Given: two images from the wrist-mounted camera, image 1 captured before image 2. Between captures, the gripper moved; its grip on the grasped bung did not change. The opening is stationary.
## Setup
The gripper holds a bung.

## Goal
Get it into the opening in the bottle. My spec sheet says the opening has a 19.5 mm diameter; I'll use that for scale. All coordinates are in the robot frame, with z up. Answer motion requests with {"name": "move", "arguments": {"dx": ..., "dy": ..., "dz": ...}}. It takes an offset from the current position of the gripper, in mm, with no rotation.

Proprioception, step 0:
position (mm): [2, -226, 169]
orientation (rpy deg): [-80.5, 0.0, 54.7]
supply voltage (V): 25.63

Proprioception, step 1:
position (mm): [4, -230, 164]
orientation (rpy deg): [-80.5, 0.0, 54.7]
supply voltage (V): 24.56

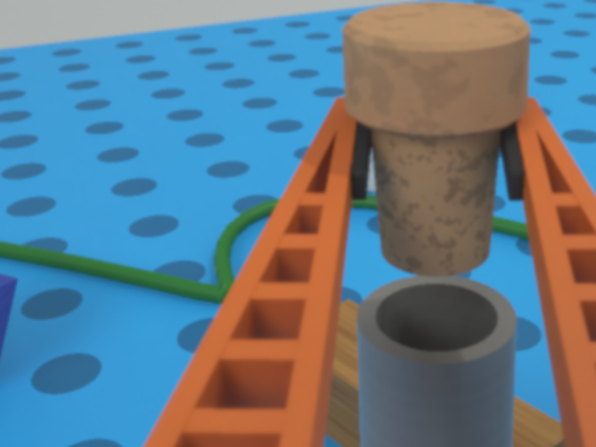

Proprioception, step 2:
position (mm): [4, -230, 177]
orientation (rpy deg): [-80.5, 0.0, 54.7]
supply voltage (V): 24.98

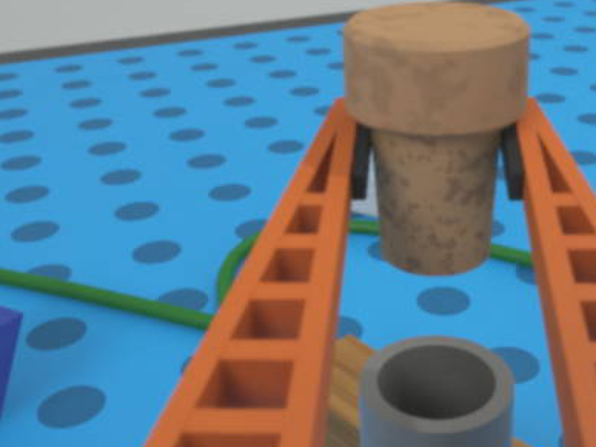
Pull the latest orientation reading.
[-80.5, 0.0, 54.7]
